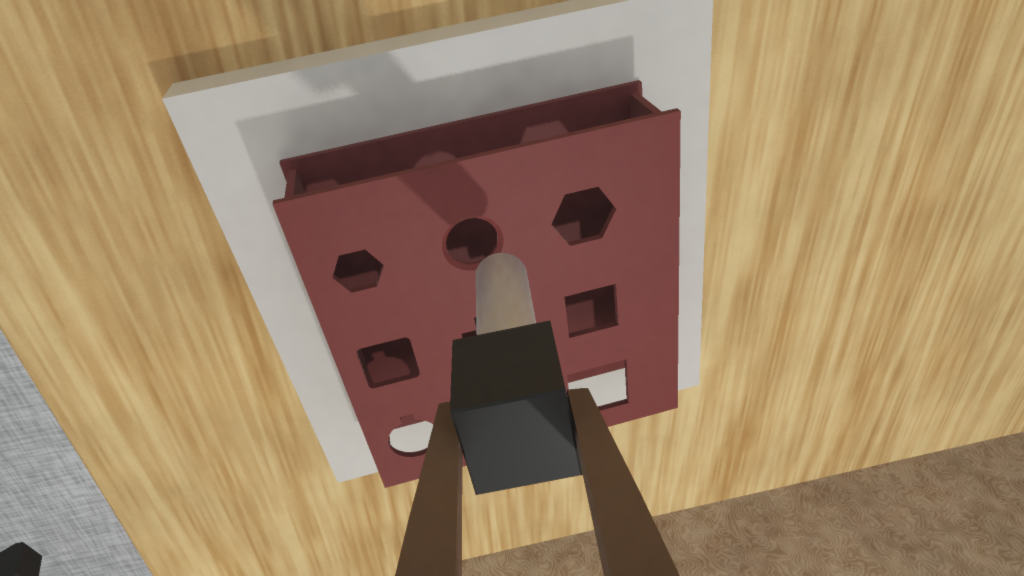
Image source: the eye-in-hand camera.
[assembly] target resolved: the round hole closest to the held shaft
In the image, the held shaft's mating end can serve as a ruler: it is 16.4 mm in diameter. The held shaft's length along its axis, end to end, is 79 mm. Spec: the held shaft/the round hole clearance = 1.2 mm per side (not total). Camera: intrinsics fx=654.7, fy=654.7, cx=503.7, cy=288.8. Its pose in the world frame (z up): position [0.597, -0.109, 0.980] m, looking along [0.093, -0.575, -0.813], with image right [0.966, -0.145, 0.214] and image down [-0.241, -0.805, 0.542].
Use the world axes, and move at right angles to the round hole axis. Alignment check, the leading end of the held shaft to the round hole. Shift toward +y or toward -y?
-y
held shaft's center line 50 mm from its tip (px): (510, 366)
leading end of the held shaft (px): (501, 276)
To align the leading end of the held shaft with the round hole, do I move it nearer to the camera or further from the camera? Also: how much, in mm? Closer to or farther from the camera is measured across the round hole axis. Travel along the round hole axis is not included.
further, 2.2 mm
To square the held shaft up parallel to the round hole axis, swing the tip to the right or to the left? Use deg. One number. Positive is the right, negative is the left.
-7
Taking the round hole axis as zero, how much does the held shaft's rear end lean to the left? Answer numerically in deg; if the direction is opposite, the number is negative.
+7
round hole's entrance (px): (472, 243)
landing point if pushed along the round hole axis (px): (484, 233)
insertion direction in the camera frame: [-0.21, -0.54, 0.81]
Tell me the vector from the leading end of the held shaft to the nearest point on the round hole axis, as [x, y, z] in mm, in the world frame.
[-4.6, -2.9, 0.0]
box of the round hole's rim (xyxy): [446, 220, 498, 266]
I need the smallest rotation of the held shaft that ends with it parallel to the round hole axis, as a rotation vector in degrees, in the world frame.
[7, 8, 0]
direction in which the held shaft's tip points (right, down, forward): [-0.05, -0.46, 0.88]
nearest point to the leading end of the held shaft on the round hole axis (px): (488, 287)
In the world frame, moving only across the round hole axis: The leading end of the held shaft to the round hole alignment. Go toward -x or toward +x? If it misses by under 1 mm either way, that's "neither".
-x
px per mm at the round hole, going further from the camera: 2.4
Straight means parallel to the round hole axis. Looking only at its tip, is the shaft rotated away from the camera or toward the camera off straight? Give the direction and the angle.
Away from the camera, 9°
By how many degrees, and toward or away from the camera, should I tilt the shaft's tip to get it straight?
9 degrees, toward the camera.
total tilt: 11 deg
